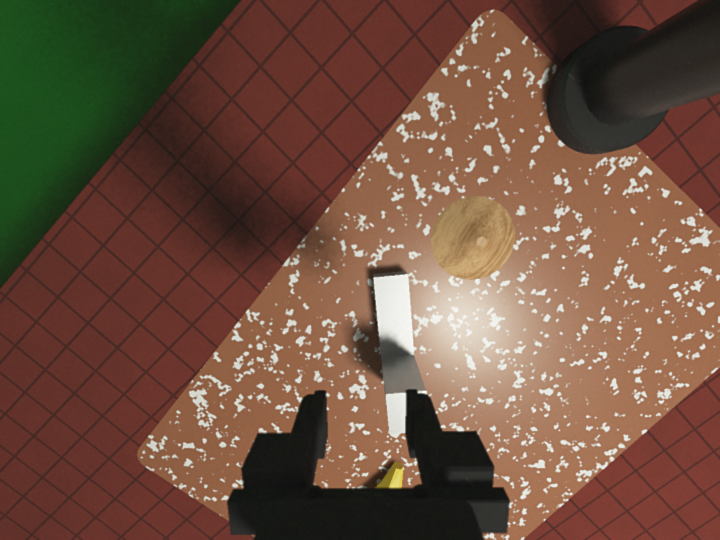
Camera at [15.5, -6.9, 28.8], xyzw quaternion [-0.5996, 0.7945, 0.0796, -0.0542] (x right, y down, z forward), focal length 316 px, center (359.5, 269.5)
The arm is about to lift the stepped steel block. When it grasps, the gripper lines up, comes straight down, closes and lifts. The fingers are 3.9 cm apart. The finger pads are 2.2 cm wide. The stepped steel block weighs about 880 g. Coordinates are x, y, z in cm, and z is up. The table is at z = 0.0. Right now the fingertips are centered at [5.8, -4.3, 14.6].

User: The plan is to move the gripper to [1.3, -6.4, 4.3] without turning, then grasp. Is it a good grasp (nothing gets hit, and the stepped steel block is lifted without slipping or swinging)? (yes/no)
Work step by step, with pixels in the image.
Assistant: Open fingertips: [380, 375] and [426, 374]
Their height above the table: 4.3 cm
Way in: clear.
The fingers overlap it by 3.2 cm from their tips.
Width at the pads: 3.1 cm
Once gripped, the pads press on it head-on.
Weight: about 880 g
Center of mass: [398, 361], 0.5 cm horizontally from the middle of where it's gripped
The pads can hold that.
Answer: yes
